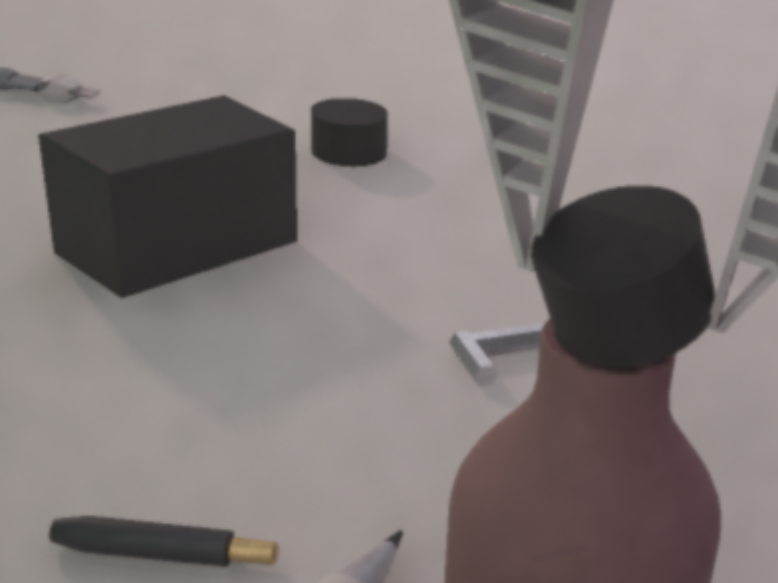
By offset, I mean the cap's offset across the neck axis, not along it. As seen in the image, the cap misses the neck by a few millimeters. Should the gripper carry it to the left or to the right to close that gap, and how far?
To the left, 4.0 mm
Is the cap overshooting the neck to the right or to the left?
right
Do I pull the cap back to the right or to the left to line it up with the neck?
left
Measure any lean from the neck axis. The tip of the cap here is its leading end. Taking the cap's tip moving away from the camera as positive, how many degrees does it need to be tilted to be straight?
-12°
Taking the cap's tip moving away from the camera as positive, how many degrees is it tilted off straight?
12°
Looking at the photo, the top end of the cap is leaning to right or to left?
left
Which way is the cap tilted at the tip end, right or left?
Right
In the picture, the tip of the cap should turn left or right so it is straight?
left
